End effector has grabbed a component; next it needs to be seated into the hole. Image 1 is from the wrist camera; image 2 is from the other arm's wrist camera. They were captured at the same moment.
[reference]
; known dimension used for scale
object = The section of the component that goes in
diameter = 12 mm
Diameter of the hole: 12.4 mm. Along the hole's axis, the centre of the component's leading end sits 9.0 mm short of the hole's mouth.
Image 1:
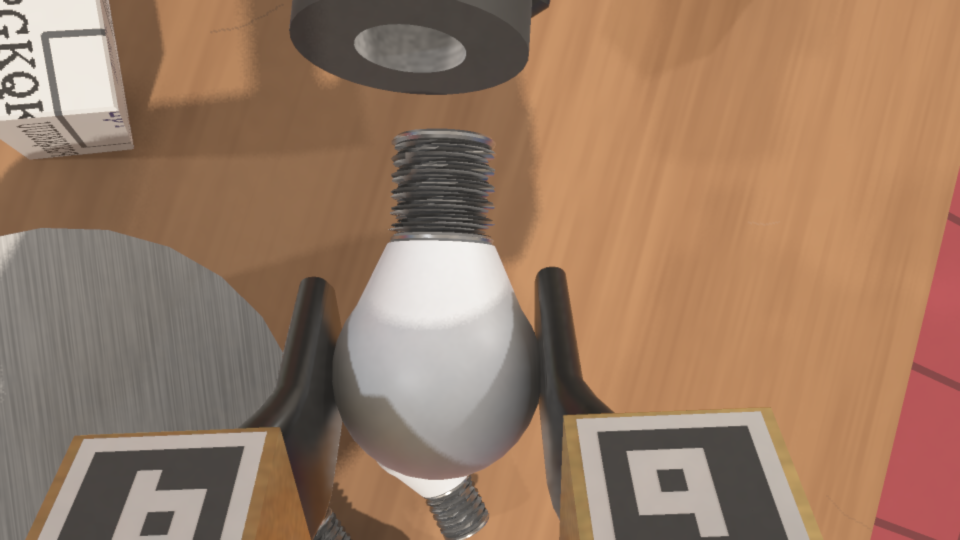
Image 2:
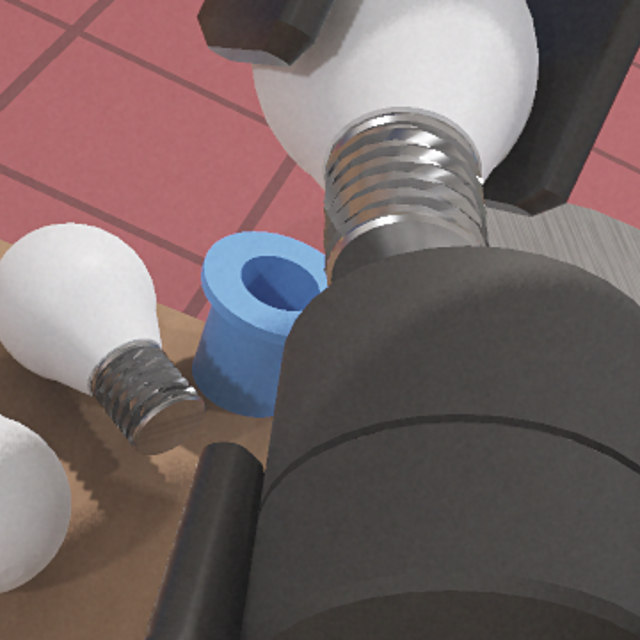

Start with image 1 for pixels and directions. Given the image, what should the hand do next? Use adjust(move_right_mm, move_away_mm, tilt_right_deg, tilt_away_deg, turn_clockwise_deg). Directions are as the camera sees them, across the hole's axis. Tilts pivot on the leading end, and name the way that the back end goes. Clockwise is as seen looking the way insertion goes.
adjust(-4.5, -2.7, -3, -6, 0)
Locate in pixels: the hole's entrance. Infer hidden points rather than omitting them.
[410, 50]
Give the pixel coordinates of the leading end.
[444, 139]
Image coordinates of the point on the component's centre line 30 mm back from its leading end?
[436, 407]
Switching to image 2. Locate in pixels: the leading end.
[408, 280]
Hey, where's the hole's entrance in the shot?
[478, 386]
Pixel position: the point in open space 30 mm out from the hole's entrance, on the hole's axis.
[491, 95]
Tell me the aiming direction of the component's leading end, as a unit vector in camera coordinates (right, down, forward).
[0.11, 0.77, -0.63]
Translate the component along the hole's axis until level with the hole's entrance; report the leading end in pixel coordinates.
[400, 378]
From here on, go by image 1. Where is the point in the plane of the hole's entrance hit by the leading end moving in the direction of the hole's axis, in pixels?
[449, 63]
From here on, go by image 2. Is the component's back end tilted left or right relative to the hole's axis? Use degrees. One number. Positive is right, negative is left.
-6
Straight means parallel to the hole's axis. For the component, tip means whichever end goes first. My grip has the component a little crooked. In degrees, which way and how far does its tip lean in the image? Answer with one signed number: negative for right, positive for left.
-6°
